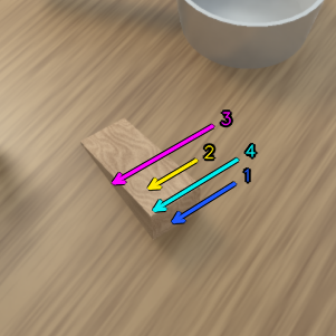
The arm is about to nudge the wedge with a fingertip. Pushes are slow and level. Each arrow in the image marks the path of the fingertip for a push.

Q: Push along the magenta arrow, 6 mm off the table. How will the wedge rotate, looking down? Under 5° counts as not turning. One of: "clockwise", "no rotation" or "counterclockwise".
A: counterclockwise
